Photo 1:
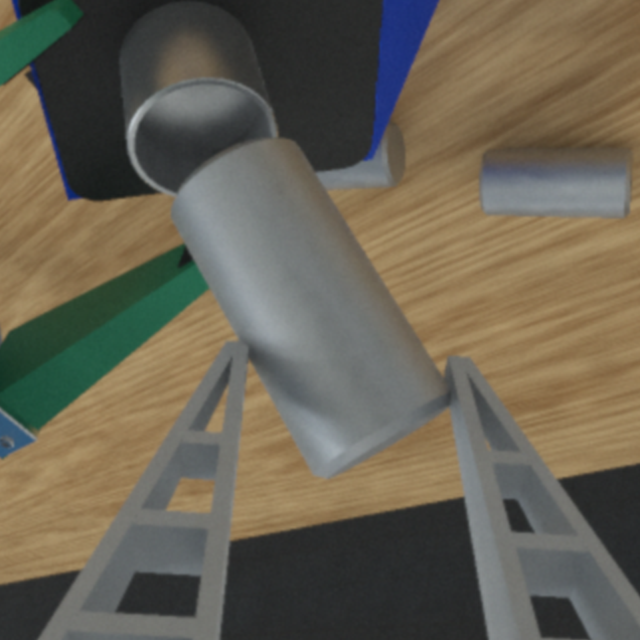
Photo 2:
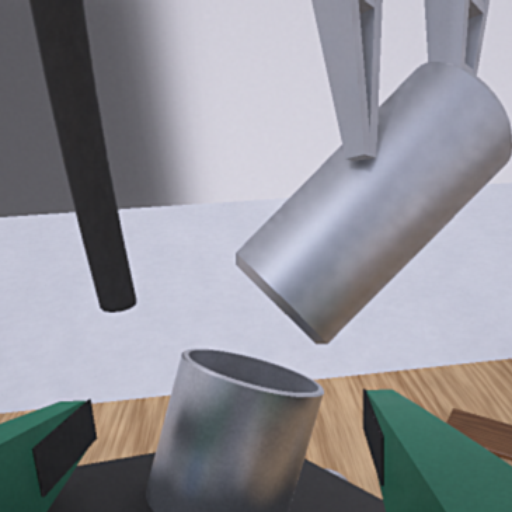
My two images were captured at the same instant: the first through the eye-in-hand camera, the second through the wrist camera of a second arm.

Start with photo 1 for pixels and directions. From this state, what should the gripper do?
Swing the grasped round peg's back end 17 degrees left and 24 degrees towards the camera, pivoting on its tip. Move the grasped round peg 0.005 m left and 0.002 m away from the camera. Then guide it straight in.
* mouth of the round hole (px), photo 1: (204, 143)
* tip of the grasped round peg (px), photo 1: (232, 177)
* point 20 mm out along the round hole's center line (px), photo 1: (215, 200)
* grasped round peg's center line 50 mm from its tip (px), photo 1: (349, 375)
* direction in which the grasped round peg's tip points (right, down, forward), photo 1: [-0.49, -0.83, 0.28]
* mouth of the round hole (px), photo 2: (254, 369)
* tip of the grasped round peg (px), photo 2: (276, 304)
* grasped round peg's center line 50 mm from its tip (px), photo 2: (419, 159)
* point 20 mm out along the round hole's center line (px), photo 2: (276, 289)
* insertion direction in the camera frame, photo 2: [-0.27, 0.96, 0.10]
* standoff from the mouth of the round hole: 0.016 m
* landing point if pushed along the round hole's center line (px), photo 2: (258, 367)
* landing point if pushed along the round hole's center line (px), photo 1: (222, 133)
